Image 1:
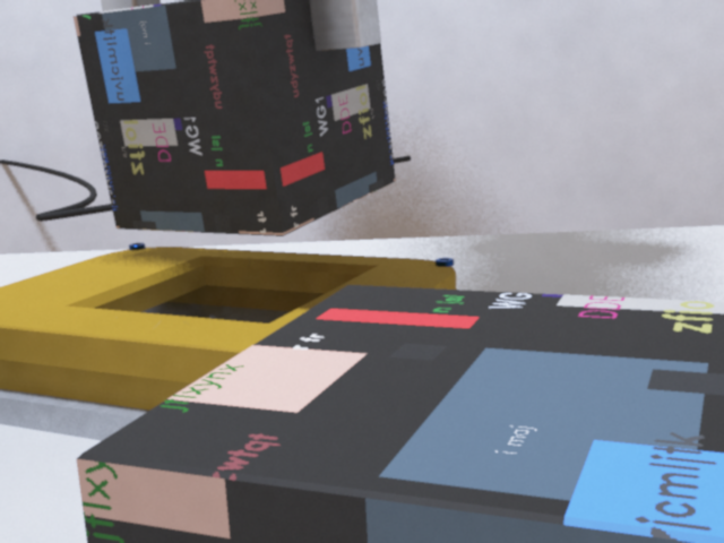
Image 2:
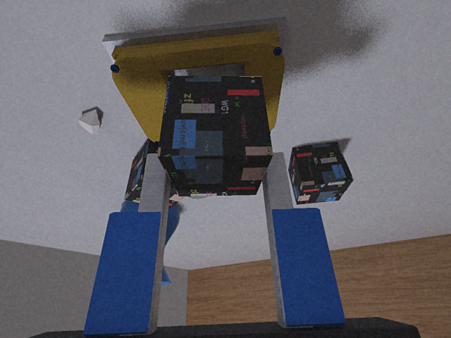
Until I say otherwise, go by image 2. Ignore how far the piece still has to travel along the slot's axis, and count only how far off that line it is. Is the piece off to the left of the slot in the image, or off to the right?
It's off to the right.

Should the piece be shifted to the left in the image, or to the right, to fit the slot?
It should be shifted to the left.

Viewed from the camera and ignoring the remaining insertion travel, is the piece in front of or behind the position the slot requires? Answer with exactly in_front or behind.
in_front

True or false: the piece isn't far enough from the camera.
True

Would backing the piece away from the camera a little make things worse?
No

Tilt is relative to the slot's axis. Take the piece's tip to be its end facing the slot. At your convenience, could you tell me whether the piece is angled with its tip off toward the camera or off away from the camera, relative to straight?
Toward

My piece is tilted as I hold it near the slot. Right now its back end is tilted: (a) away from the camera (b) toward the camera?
a

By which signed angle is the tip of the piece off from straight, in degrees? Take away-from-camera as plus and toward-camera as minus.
-6°

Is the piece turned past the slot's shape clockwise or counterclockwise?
clockwise

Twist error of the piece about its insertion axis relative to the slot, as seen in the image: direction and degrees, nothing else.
clockwise 6°
